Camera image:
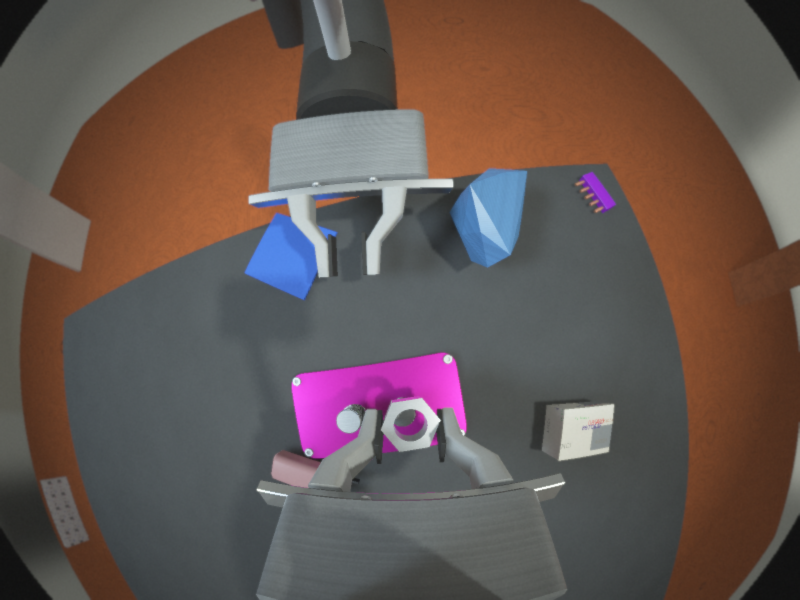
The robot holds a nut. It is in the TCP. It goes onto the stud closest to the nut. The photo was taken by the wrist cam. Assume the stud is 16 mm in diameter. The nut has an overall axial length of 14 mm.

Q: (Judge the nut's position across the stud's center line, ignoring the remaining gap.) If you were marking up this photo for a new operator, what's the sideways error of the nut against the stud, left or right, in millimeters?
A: Right, 3.8 mm
